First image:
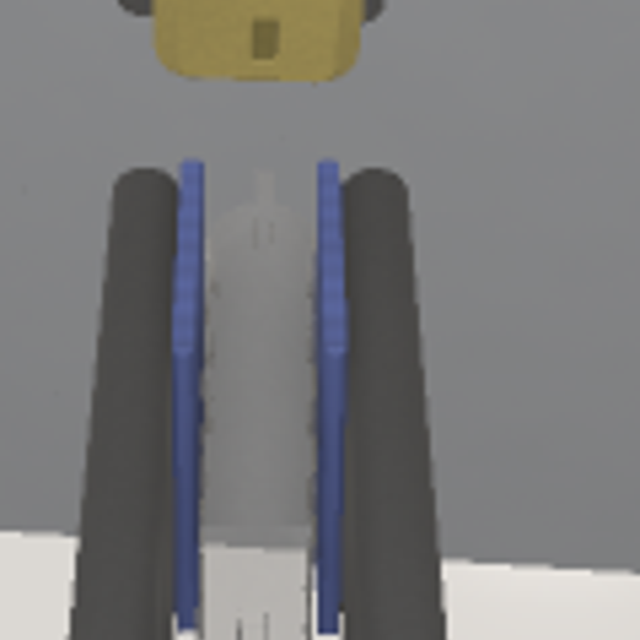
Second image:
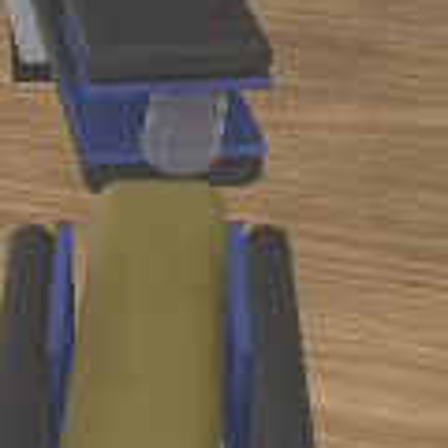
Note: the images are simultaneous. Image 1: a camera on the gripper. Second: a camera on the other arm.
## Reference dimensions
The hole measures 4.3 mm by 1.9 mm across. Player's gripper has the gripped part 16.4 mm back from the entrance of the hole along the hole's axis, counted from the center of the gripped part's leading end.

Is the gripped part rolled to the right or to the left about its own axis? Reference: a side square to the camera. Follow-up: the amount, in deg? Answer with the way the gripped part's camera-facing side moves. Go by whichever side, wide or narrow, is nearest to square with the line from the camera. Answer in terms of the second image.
Unclear from this view: somewhere between 27.0 degrees left and 3.0 degrees right. A closer look or another angle would help.

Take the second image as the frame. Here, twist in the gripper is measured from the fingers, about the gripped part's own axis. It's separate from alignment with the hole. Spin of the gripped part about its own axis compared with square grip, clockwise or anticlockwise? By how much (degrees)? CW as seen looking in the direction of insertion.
0.0 degrees

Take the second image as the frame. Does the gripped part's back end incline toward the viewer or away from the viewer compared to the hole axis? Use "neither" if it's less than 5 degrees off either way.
neither

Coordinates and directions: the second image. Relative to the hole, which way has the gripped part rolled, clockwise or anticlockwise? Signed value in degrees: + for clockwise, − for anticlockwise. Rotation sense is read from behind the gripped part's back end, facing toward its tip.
-2.0

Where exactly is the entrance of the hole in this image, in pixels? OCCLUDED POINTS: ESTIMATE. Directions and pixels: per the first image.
(264, 40)

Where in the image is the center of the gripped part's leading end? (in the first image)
(264, 187)

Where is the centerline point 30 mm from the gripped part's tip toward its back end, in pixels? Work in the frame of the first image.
(256, 525)

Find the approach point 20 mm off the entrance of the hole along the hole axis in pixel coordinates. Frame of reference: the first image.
(262, 223)

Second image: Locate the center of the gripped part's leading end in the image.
(175, 169)

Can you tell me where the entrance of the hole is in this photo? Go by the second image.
(171, 241)

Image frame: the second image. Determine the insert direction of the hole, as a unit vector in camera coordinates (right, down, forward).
[-0.05, 0.58, -0.81]

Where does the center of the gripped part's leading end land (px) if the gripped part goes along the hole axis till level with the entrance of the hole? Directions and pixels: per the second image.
(170, 242)

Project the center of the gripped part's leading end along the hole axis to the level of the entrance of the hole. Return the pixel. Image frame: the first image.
(266, 38)
